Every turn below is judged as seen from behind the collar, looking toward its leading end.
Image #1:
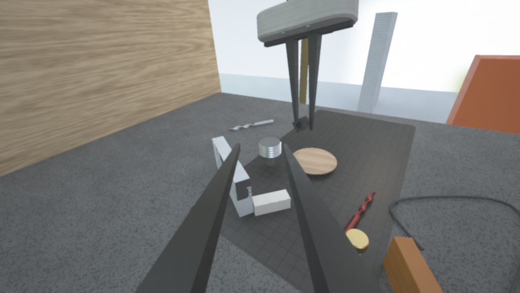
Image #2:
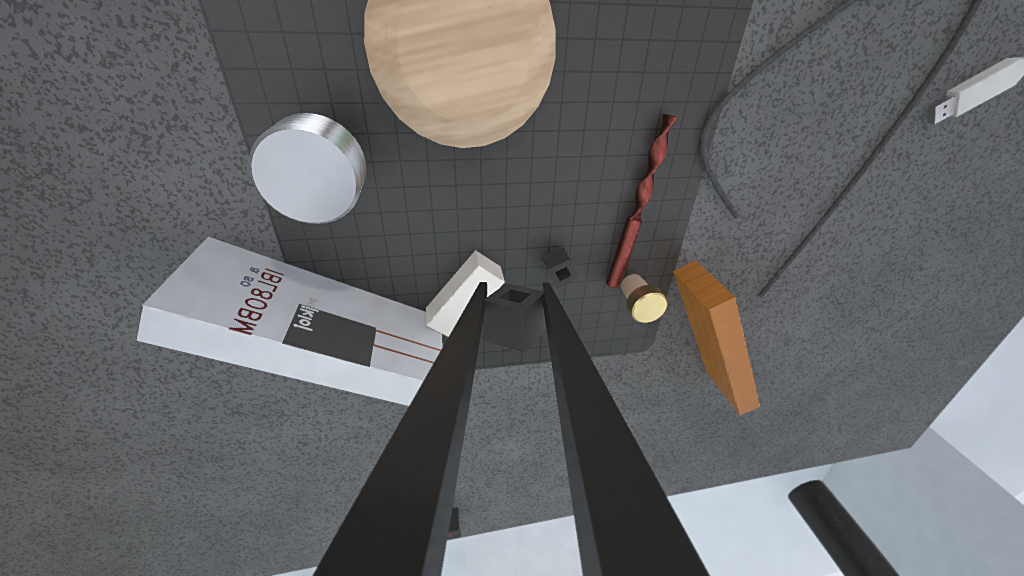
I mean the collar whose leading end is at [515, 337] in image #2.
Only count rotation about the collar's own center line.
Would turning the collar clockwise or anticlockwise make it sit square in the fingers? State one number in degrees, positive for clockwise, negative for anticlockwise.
-29
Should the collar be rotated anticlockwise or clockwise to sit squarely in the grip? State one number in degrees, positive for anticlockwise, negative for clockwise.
+29
